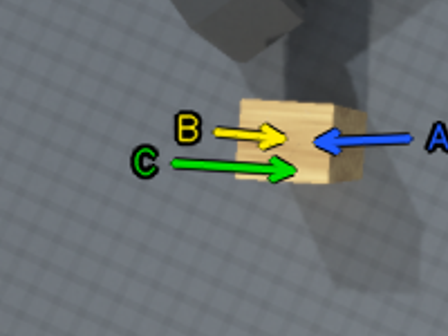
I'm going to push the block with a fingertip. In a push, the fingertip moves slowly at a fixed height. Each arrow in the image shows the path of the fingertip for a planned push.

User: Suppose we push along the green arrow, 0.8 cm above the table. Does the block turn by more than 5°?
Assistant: Yes
